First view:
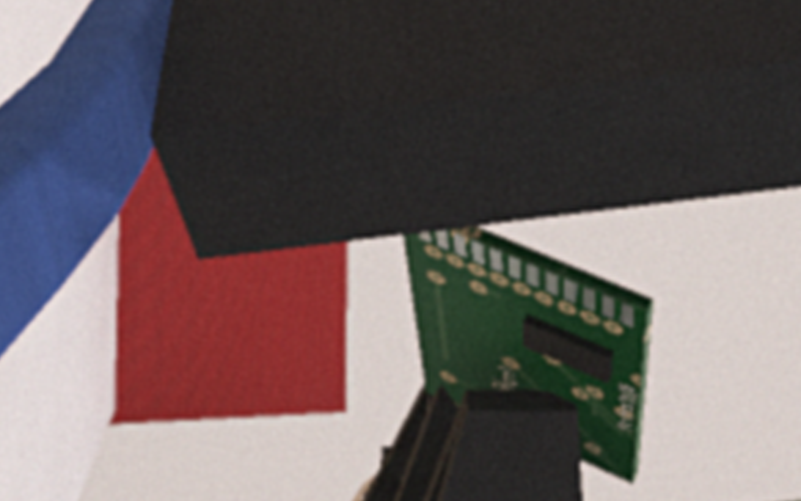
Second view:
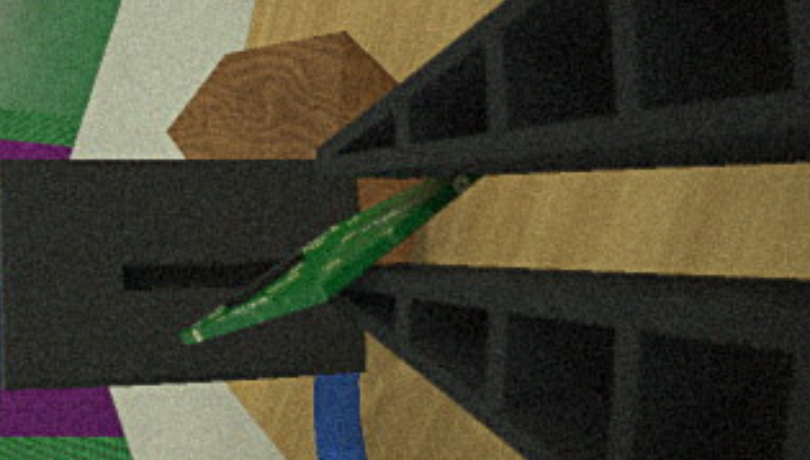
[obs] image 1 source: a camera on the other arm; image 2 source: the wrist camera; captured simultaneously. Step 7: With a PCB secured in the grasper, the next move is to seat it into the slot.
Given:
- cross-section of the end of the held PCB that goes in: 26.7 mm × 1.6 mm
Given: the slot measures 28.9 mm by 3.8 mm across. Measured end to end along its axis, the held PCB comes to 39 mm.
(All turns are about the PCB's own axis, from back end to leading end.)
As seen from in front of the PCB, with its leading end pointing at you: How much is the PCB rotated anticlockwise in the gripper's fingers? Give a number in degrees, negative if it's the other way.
-31
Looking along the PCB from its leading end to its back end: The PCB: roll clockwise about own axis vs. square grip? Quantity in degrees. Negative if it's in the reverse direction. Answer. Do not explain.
31
